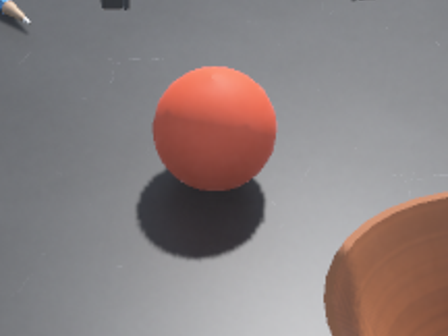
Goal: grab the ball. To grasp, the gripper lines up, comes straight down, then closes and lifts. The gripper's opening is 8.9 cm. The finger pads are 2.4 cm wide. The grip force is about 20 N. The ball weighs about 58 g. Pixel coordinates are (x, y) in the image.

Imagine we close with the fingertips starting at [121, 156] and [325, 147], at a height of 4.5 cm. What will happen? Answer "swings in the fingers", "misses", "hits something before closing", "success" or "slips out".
misses
